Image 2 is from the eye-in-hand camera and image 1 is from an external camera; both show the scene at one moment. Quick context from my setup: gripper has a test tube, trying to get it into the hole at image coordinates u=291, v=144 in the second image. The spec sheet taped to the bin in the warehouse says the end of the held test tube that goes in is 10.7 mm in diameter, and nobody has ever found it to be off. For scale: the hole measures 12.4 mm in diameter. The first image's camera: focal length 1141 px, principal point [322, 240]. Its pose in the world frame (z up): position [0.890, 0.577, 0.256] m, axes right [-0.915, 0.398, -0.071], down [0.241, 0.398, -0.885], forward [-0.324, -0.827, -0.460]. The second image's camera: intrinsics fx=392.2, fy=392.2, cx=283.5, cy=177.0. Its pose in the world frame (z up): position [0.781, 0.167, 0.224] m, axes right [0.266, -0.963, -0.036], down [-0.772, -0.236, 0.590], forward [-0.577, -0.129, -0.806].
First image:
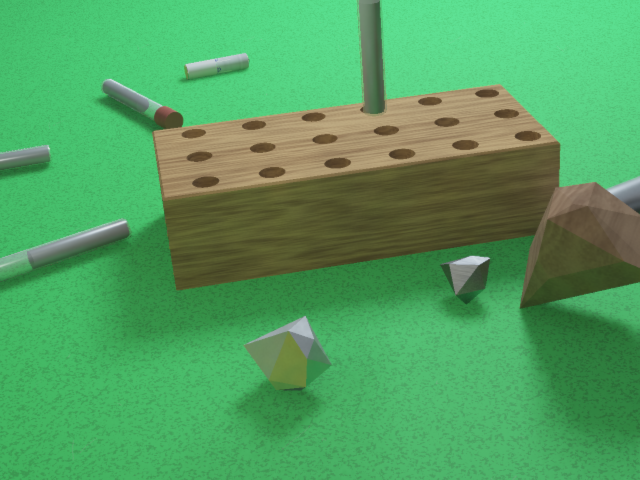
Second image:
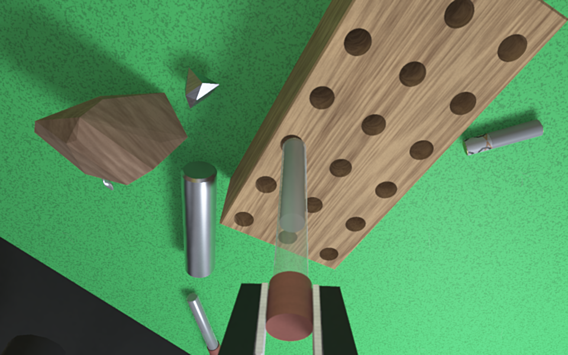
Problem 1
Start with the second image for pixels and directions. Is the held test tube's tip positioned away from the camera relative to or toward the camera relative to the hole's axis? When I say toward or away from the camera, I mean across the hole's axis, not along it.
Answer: Toward

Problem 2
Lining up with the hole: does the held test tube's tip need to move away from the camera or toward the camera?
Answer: Away

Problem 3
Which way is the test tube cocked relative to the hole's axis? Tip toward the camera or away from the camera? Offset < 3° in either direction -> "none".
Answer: none
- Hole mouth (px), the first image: [402, 153]
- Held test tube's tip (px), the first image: [375, 112]
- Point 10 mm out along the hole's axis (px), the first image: [401, 133]
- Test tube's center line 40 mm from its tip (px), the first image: [370, 25]
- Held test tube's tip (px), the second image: [294, 147]
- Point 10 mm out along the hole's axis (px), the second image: [291, 155]
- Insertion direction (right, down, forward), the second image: [0.04, -0.59, 0.81]
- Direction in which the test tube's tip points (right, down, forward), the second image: [0.04, -0.59, 0.81]
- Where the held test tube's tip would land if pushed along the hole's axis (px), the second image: [295, 121]
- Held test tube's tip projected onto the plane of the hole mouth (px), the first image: [377, 162]
